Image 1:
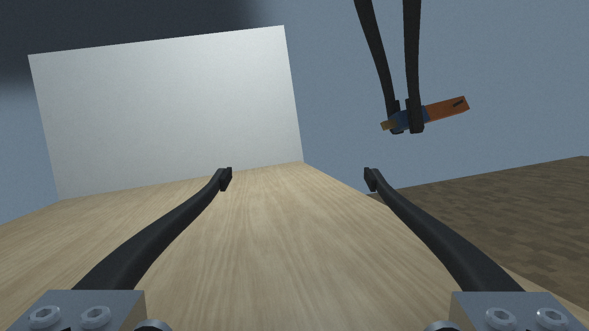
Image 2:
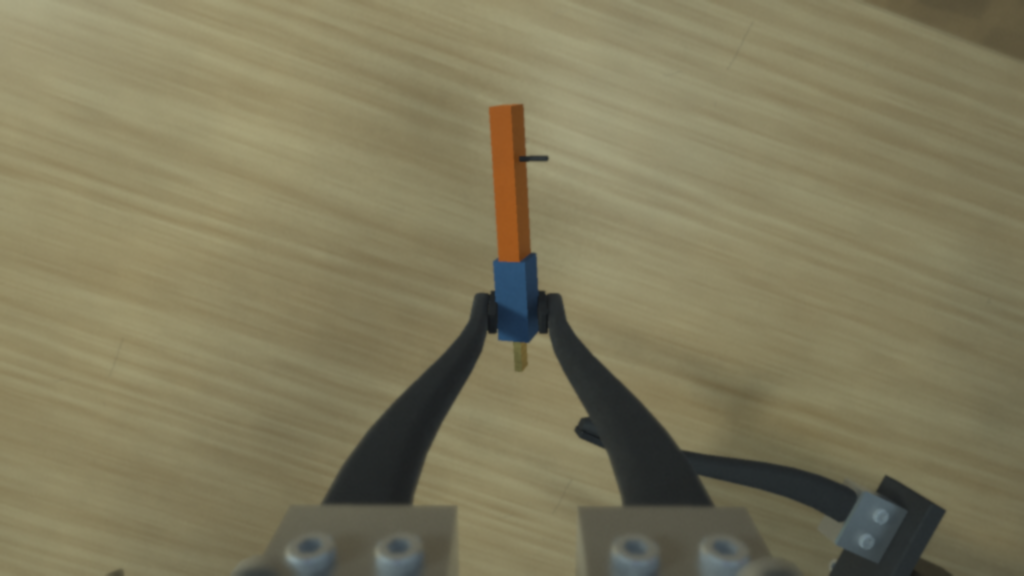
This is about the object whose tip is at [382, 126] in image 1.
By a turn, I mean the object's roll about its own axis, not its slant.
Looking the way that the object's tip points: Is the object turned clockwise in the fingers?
yes
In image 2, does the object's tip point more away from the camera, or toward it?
away
